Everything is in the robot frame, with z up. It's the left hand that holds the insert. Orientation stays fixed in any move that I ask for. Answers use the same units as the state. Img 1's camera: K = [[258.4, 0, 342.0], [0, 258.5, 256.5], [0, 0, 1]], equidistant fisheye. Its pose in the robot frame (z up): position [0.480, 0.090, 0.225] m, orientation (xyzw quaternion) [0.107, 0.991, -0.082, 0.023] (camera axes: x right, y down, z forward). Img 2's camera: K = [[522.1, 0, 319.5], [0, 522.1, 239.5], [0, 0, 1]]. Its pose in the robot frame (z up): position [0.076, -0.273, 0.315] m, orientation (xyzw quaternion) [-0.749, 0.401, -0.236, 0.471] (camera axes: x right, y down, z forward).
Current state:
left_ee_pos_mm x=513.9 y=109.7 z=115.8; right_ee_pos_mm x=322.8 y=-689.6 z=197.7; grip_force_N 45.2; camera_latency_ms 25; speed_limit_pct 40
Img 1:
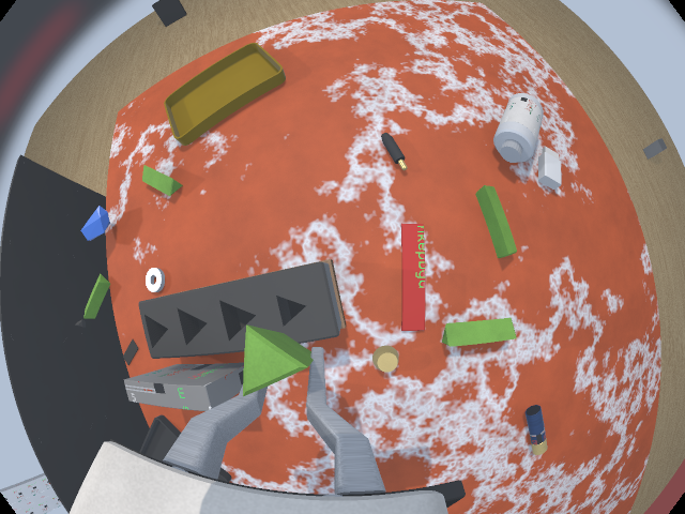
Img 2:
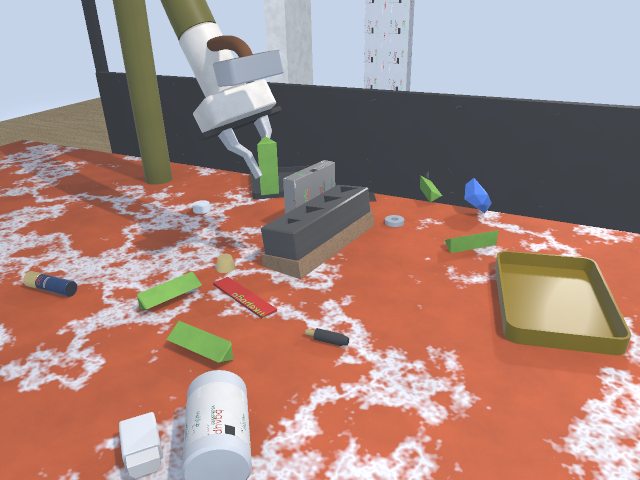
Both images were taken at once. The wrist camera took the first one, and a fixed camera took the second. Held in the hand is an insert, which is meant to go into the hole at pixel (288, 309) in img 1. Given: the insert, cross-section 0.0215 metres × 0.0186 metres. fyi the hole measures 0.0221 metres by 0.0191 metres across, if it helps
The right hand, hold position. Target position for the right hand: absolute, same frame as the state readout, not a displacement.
x=322.8 y=-689.6 z=197.7

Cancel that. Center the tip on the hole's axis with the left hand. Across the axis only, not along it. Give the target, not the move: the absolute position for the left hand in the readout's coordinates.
x=521.8 y=89.4 z=118.1
